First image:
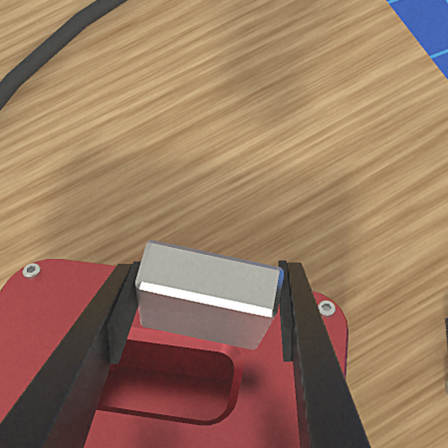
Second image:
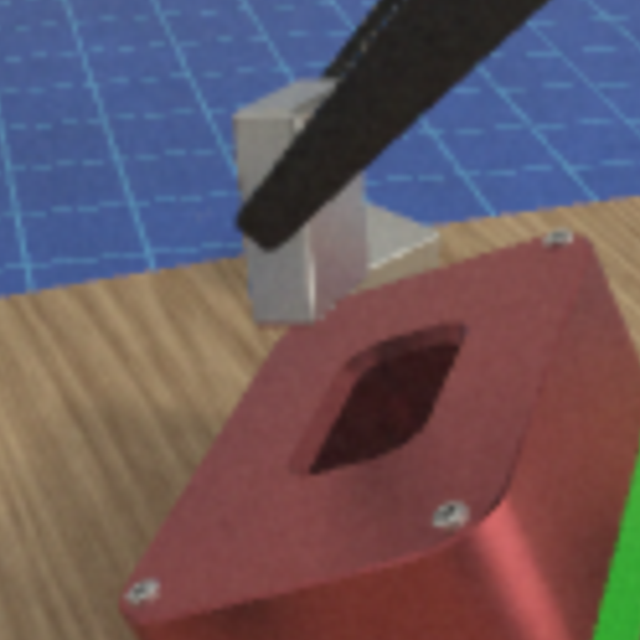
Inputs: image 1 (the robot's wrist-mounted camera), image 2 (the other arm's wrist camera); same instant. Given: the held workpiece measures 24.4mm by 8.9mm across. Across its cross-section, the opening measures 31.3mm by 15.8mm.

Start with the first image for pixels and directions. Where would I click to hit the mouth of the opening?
(158, 372)
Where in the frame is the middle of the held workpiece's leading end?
(202, 318)
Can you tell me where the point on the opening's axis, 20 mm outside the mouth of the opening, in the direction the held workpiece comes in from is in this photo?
(147, 318)
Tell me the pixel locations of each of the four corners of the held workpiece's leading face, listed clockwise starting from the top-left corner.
(153, 290), (258, 312), (252, 346), (144, 323)
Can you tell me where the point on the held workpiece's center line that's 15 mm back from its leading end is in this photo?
(207, 297)
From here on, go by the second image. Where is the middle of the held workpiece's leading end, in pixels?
(313, 302)
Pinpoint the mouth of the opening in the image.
(379, 395)
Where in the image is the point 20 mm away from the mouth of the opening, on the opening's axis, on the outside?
(314, 262)
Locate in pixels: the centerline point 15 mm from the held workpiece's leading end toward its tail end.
(304, 191)
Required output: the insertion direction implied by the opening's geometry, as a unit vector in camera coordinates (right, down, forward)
[0.40, 0.80, 0.44]
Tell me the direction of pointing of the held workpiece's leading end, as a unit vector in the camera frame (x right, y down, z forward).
[0.06, 0.92, 0.39]
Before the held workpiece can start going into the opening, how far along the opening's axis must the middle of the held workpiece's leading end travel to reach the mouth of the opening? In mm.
12 mm
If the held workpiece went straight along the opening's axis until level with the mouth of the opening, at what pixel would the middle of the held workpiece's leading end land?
(350, 376)
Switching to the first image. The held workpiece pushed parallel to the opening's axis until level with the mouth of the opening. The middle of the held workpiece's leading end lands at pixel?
(205, 348)
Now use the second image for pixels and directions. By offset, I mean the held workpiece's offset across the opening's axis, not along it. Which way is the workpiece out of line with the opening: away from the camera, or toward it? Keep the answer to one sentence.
It is out of line away from the camera.
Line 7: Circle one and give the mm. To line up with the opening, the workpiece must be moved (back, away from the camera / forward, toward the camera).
Forward, toward the camera, 11 mm
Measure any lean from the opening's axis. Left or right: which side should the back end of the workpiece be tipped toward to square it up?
Left
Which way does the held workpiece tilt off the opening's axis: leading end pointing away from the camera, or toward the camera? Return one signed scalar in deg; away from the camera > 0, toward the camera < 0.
-2
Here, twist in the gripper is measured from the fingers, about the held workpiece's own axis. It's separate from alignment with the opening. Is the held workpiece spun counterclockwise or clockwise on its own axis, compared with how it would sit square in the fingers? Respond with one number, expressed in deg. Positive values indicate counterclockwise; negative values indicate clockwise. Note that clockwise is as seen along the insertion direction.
-11
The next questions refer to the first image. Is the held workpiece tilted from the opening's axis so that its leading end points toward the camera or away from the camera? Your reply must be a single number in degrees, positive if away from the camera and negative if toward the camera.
+21
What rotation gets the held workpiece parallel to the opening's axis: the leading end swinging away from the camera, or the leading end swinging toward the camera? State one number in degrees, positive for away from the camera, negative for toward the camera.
-21
